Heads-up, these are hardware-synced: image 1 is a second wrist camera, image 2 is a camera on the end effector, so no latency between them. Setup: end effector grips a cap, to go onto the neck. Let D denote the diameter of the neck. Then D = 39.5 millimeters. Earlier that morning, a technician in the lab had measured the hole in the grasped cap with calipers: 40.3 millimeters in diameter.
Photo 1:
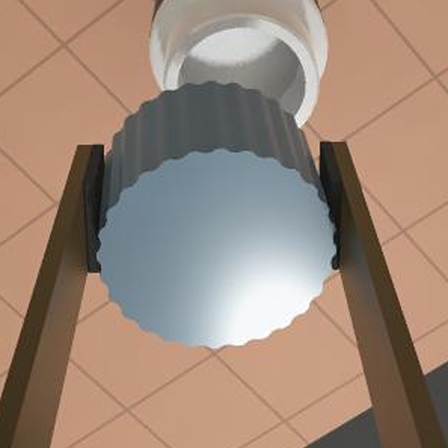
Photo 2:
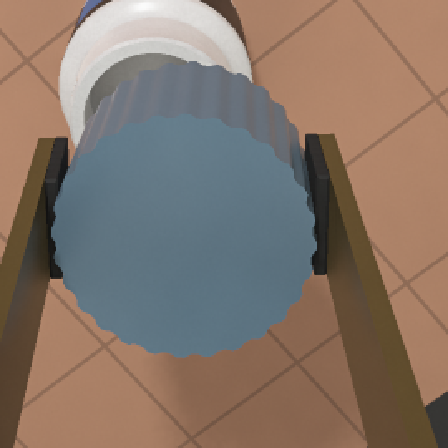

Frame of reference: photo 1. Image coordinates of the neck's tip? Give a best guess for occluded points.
x=241, y=86
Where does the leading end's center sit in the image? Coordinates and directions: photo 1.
x=208, y=173
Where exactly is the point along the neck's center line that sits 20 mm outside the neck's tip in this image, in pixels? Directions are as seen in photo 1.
x=244, y=128
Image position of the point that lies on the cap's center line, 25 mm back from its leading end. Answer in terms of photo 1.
x=217, y=250
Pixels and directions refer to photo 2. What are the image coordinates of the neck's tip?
x=153, y=119
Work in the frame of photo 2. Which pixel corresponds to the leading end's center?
x=190, y=170
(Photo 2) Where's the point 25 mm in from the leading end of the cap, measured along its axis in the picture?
x=183, y=237
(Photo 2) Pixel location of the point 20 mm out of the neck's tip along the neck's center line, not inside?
x=150, y=157
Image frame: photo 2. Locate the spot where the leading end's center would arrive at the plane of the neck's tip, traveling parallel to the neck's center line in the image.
x=189, y=106
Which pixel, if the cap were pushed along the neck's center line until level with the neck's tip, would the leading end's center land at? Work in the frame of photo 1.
x=208, y=98
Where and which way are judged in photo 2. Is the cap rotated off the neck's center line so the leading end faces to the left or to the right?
right
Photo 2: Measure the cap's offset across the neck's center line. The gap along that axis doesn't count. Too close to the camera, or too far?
Too close.
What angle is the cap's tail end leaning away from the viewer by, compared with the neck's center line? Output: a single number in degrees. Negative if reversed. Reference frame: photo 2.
0
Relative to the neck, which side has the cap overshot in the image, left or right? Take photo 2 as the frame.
Right
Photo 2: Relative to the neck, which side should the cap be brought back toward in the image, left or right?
Left
